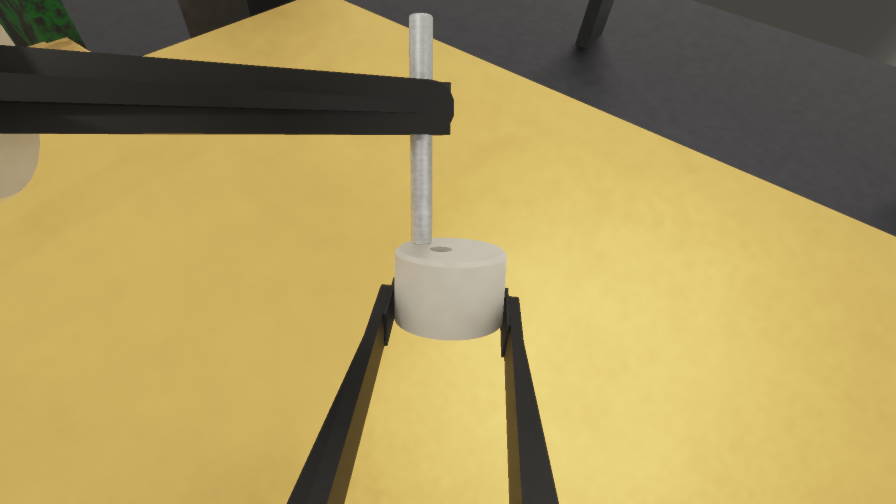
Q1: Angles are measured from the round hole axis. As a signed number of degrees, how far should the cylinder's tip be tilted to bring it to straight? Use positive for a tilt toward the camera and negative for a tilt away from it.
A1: +3°
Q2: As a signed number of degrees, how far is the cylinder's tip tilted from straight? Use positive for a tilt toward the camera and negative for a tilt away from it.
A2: -3°
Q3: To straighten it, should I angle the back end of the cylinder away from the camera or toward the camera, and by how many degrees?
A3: Away from the camera, 3 degrees
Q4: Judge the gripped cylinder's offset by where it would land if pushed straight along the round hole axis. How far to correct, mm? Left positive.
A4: -6 mm
